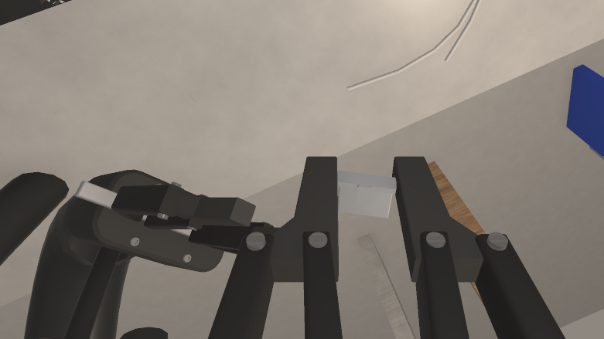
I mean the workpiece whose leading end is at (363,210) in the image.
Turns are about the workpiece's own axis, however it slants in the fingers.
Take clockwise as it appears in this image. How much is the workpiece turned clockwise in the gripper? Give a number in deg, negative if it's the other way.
9
